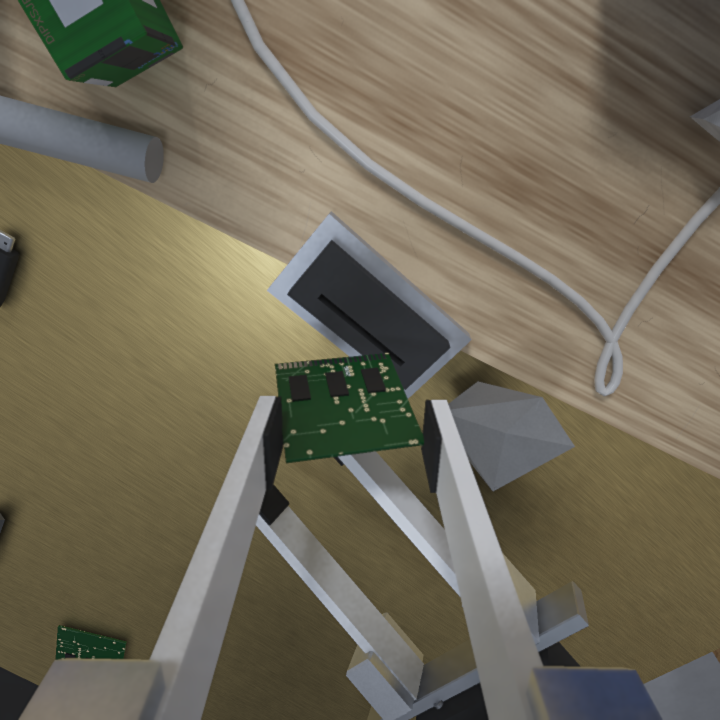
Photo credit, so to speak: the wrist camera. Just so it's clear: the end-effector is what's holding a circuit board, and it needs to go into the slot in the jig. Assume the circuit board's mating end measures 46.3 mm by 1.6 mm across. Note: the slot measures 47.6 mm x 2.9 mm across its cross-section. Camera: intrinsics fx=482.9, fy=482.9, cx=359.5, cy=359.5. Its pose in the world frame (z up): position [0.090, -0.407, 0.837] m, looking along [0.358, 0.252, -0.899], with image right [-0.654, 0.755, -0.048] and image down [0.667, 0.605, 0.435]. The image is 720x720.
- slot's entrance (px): (362, 331)
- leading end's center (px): (332, 359)
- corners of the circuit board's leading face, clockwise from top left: (275, 363), (387, 352), (387, 355), (275, 366)
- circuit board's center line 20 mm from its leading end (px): (341, 392)
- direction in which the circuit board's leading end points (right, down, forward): [-0.21, -0.61, 0.77]
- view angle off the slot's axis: 23°
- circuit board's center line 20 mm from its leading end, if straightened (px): (327, 383)
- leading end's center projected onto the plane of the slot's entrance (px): (336, 341)

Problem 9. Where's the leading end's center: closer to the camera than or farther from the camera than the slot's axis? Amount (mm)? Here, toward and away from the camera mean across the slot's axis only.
7.0 mm farther

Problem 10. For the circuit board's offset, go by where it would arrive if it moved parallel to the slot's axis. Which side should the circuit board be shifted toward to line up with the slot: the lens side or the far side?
the lens side

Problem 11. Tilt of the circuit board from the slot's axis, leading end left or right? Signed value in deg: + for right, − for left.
-16

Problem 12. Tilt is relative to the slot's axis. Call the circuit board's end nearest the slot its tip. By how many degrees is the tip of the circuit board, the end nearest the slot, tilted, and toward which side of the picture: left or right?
16° to the left

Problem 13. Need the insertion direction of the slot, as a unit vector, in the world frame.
[0.00, 0.00, -1.00]

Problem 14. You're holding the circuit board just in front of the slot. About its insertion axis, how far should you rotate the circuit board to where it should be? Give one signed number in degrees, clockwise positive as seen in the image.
+39°

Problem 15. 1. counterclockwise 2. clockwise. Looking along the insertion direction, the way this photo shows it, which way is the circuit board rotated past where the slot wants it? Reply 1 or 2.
1

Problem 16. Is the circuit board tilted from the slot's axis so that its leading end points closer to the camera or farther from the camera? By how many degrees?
10° closer

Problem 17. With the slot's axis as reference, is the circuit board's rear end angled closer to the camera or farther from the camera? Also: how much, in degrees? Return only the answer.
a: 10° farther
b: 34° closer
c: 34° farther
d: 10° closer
a

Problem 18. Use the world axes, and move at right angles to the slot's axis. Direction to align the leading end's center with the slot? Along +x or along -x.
-x

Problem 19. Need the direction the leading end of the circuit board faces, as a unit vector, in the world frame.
[0.01, -0.33, -0.94]

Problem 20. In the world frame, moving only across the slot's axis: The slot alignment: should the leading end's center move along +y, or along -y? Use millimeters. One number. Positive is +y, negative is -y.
+5.1

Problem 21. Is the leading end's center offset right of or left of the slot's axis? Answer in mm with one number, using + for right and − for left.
-10.2

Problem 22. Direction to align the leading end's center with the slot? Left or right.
right

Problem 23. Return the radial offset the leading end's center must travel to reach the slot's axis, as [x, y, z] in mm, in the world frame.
[-11.3, 5.1, 0.0]
